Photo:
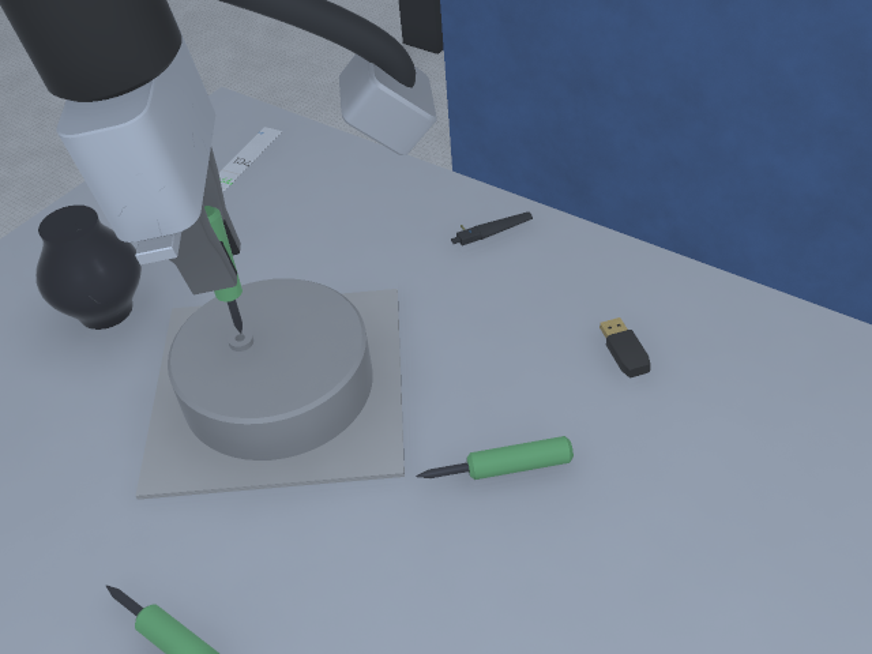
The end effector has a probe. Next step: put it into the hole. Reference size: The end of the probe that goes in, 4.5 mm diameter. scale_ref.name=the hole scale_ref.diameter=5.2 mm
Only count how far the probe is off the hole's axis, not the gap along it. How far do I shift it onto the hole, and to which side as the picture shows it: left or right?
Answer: 1.2 mm to the left

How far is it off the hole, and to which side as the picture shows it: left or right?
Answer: 1.2 mm to the right

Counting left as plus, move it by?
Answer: 1.2 mm
